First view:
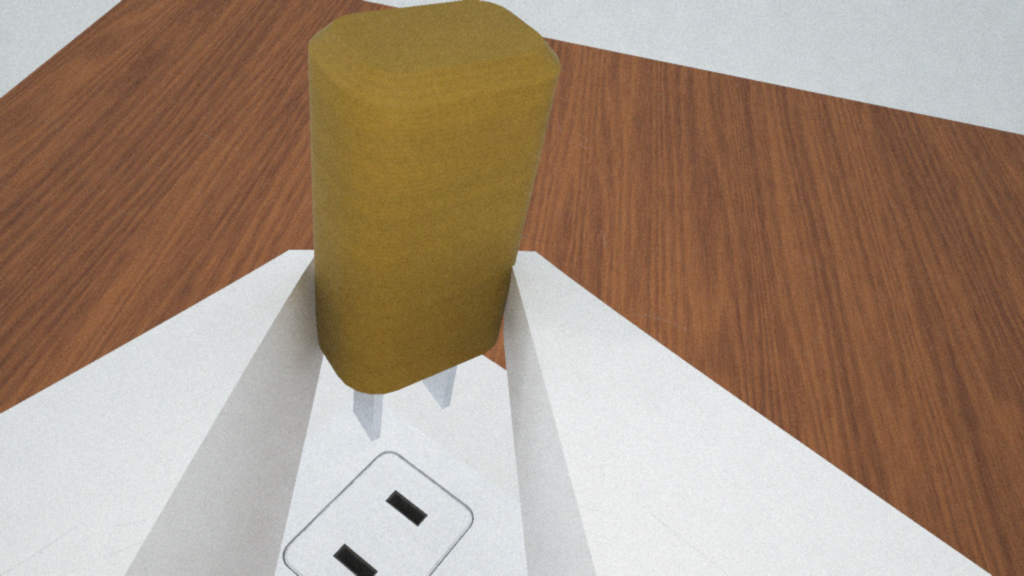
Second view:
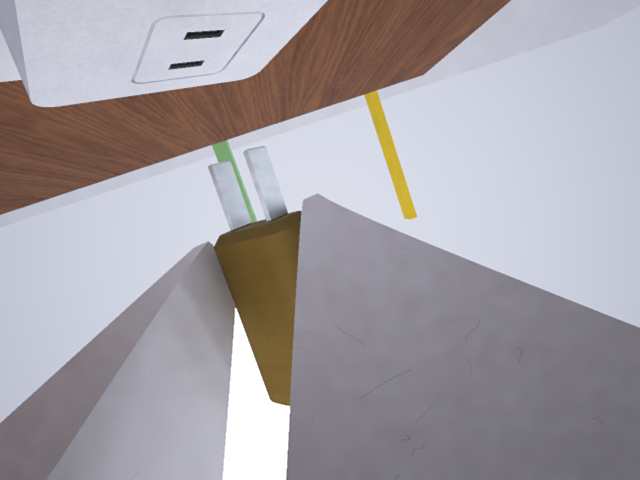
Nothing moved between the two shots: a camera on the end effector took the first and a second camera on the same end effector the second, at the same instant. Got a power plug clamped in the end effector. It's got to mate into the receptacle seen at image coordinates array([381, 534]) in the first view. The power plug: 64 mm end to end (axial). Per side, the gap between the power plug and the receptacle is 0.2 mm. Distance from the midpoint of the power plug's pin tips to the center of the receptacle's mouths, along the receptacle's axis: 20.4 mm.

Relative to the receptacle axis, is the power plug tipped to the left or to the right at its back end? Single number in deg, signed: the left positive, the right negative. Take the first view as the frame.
-2
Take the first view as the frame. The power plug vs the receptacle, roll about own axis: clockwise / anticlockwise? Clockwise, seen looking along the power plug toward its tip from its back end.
clockwise
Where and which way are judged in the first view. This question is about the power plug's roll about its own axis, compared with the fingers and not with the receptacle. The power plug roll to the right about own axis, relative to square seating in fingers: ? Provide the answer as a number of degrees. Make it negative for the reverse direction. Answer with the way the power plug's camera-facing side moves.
32
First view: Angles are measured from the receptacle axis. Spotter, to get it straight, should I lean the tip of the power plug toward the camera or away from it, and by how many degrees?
Away from the camera, 2°
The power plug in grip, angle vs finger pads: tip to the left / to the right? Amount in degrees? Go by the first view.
left, 6°
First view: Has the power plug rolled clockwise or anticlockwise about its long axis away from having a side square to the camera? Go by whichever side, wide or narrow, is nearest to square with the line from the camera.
anticlockwise
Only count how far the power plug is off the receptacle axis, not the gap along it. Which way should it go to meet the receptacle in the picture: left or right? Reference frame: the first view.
Left
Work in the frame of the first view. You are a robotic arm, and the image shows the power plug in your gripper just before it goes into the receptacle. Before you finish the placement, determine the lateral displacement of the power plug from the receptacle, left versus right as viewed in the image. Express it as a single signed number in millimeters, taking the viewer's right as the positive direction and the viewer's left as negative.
+3 mm
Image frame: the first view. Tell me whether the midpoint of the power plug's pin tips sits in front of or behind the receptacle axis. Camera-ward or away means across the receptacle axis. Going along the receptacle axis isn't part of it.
behind
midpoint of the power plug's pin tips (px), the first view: [402, 410]
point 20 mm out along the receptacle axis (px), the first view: [382, 476]
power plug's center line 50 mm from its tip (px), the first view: [429, 148]
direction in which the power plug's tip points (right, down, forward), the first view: [-0.16, 0.71, 0.69]
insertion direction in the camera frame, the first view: [-0.13, 0.68, 0.72]
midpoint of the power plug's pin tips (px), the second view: [235, 155]
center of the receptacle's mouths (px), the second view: [194, 50]
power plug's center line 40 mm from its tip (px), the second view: [289, 310]
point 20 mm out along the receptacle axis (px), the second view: [230, 146]
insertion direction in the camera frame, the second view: [-0.33, -0.94, -0.12]
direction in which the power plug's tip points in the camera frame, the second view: [-0.30, -0.94, -0.16]
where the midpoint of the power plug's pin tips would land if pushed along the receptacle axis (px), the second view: [204, 70]
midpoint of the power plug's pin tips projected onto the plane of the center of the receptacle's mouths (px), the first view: [398, 473]
